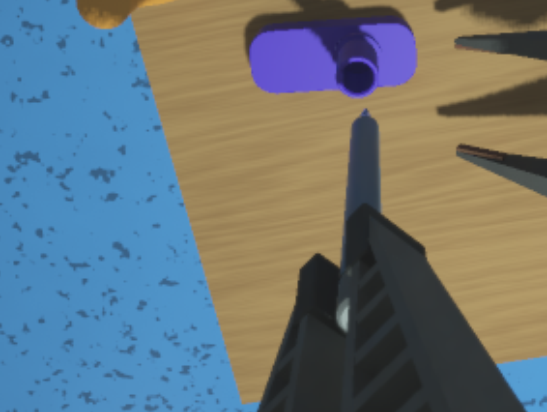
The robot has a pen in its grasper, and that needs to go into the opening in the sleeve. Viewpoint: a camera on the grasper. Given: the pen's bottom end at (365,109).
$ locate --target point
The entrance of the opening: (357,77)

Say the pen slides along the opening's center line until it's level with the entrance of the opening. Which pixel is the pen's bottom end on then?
(365,97)
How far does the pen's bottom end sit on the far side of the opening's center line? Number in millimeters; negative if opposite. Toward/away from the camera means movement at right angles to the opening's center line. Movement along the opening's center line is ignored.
7.9
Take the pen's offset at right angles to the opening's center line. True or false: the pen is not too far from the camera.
False
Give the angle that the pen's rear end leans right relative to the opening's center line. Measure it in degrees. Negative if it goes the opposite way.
-1
